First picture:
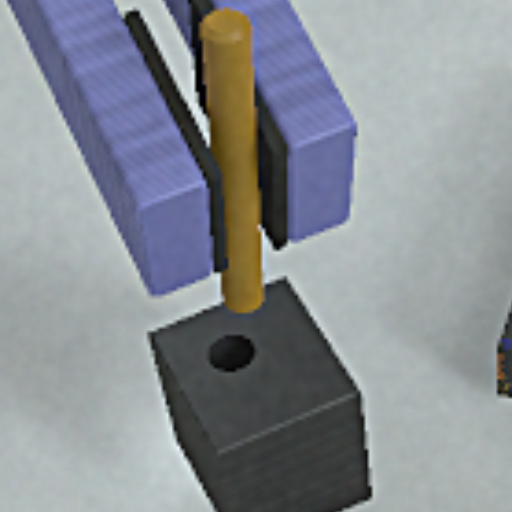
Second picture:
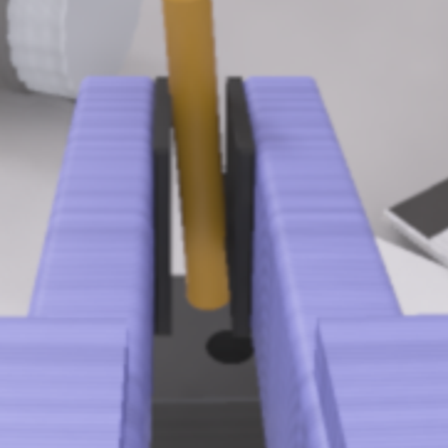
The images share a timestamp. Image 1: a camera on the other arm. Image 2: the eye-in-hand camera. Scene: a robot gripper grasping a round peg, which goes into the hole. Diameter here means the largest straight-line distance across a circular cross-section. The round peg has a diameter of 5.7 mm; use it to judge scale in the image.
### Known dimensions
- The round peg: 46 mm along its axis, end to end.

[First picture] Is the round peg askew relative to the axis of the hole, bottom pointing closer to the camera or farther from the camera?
Farther
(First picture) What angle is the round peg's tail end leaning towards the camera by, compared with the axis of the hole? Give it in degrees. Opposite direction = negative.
2
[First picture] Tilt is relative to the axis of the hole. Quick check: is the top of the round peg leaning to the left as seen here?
No.
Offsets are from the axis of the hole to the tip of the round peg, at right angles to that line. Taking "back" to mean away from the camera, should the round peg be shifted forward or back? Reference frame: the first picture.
forward
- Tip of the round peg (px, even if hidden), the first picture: x=243, y=300
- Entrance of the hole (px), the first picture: x=231, y=353
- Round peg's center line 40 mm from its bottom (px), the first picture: x=228, y=61
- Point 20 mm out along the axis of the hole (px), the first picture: x=210, y=251
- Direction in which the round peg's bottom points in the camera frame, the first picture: [0.01, 0.51, 0.86]
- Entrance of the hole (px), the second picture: x=230, y=346
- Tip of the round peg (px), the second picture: x=209, y=299
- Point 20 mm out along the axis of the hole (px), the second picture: x=235, y=234
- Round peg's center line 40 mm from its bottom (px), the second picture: x=189, y=29
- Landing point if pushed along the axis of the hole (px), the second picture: x=208, y=347
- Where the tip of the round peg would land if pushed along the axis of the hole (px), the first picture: x=251, y=344
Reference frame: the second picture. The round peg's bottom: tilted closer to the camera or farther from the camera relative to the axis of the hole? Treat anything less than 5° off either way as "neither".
neither
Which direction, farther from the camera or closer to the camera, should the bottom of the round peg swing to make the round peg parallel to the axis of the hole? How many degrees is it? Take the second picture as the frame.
Farther, 3°
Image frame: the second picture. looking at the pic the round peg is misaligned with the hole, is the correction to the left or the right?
to the right
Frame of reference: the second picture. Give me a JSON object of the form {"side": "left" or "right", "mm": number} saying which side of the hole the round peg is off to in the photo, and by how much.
{"side": "left", "mm": 3.1}
